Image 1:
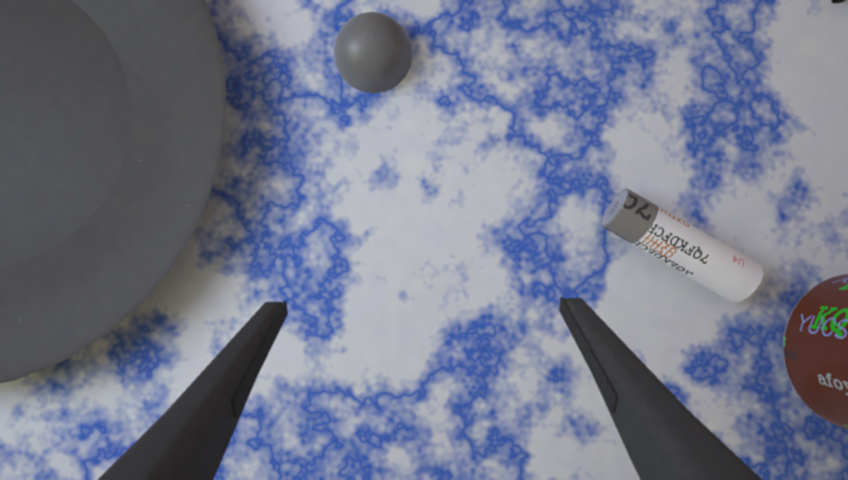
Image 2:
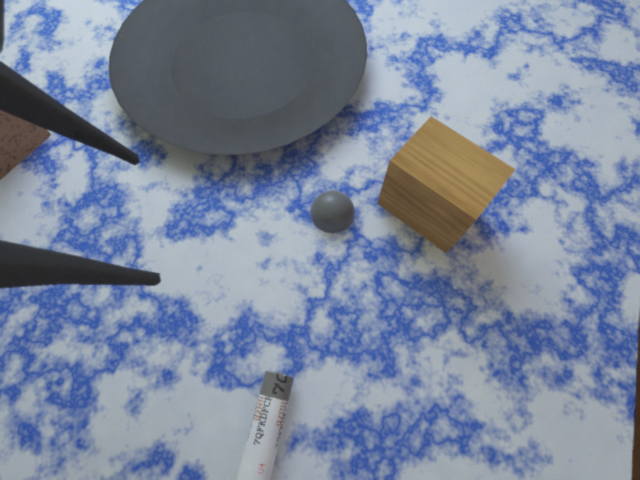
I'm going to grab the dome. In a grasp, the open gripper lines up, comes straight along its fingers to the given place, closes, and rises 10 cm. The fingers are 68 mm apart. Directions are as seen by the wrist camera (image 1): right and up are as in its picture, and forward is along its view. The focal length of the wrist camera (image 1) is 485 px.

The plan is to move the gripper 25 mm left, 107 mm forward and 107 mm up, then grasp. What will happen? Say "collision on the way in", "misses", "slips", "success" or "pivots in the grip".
slips

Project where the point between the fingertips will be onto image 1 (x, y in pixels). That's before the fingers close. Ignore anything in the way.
(369, 48)
